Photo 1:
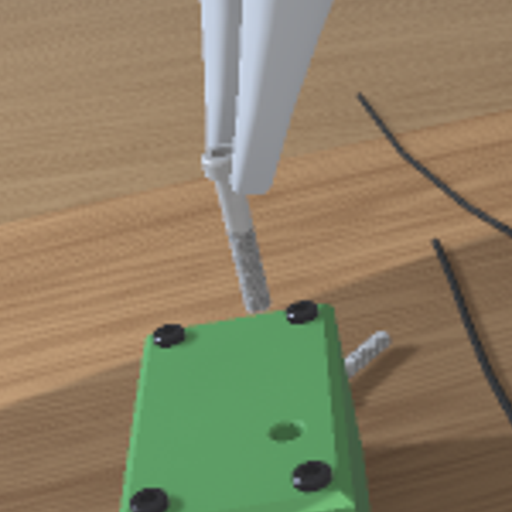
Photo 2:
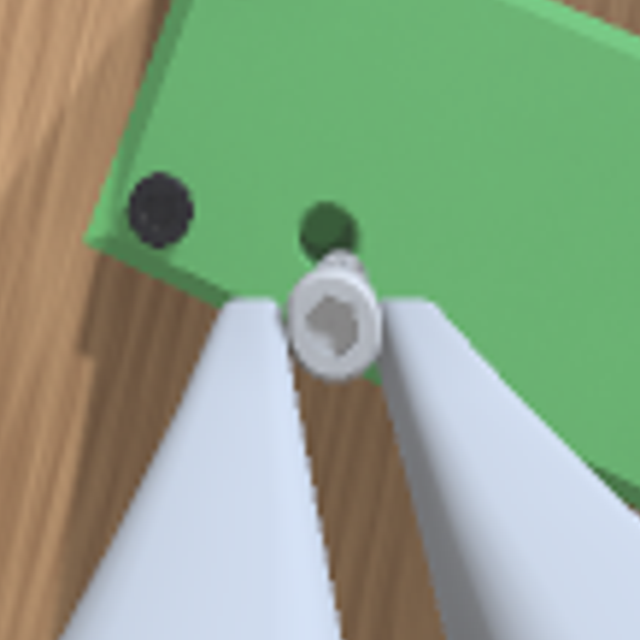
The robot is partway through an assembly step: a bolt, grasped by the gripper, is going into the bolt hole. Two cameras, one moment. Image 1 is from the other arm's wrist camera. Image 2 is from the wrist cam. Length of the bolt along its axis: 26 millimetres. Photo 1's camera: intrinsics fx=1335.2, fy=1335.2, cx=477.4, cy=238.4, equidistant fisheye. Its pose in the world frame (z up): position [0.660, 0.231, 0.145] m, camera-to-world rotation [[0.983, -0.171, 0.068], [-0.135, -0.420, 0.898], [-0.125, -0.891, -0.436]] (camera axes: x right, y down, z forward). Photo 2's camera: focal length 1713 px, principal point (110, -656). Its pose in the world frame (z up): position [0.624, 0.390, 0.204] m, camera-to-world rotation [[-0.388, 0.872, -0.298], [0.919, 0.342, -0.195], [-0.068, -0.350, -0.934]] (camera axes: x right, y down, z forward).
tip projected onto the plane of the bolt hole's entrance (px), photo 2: (327, 240)
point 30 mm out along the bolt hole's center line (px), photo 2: (348, 295)
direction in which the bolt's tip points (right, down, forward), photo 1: [0.11, 0.85, 0.51]
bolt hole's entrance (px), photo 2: (328, 239)
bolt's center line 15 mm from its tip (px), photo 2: (337, 304)
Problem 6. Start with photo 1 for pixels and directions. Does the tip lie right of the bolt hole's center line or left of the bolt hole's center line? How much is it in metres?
right, 0.0001 m
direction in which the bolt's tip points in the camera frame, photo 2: [0.15, 0.38, 0.91]
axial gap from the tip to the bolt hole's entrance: 0.0221 m
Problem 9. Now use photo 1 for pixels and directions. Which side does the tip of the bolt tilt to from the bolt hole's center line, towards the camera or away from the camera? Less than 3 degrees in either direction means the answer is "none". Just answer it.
away
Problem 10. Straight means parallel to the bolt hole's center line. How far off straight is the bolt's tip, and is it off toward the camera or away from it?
5°, away from the camera
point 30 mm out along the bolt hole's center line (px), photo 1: (247, 258)
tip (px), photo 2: (342, 279)
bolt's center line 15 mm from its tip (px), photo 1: (237, 218)
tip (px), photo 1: (258, 306)
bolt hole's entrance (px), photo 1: (287, 430)
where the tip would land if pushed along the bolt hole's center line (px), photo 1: (287, 430)
